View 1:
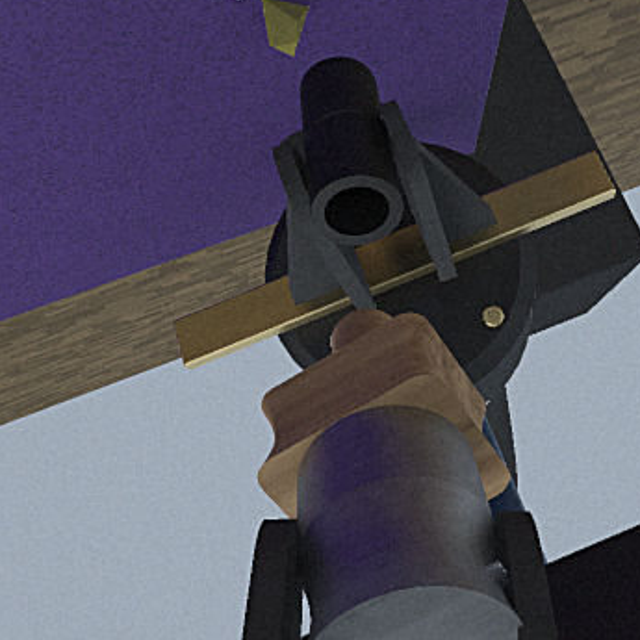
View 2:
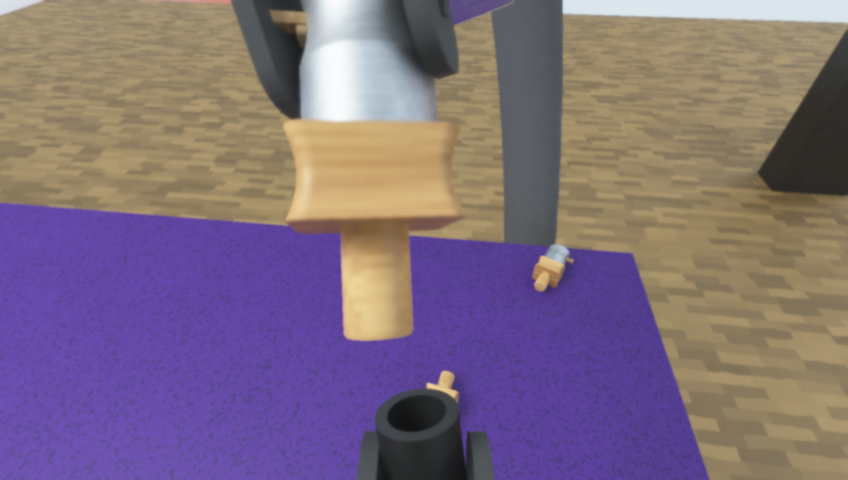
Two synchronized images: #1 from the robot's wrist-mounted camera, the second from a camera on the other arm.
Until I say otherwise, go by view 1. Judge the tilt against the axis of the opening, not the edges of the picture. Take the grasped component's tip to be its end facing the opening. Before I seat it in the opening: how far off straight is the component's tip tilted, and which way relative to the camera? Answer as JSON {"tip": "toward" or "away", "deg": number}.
{"tip": "away", "deg": 17}

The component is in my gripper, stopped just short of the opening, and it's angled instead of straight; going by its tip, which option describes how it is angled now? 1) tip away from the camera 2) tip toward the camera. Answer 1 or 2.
1

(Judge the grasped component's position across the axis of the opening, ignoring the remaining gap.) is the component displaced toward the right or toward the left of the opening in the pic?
toward the left

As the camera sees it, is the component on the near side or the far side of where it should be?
the far side

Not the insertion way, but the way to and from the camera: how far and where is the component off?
8 mm too far from the camera
